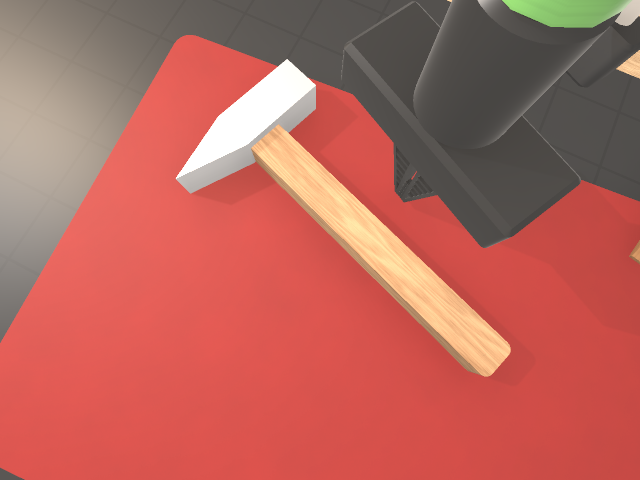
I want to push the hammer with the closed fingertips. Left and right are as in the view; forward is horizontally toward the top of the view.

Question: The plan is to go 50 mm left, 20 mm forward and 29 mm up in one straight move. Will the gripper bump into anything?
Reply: No
